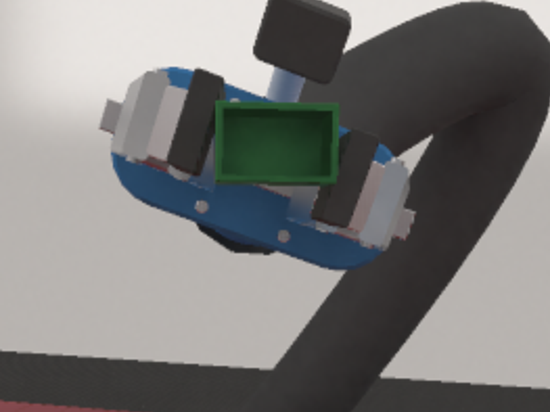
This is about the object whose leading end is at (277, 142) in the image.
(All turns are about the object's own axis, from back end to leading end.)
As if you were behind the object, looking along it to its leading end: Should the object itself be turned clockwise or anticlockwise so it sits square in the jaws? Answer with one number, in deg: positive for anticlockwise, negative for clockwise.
18
